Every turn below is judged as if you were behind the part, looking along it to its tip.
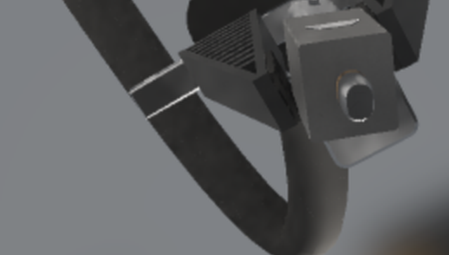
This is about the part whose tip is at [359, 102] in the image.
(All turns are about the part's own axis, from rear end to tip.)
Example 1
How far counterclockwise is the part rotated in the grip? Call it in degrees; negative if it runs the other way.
21.0
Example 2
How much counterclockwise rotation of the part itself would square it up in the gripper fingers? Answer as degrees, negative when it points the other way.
-21.0
